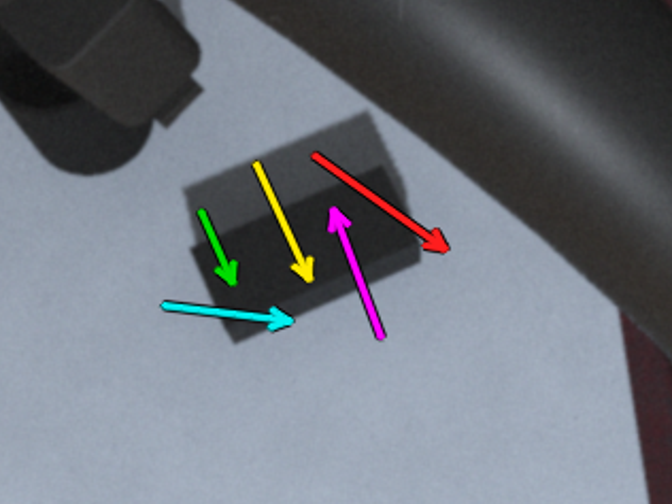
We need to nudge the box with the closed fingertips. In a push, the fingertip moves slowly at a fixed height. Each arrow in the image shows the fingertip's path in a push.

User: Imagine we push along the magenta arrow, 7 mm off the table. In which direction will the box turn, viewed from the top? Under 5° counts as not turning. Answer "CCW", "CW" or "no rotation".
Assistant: CCW

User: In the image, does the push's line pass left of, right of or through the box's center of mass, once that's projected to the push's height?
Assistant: Right of it

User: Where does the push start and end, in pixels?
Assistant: From [380, 336] to [333, 210]
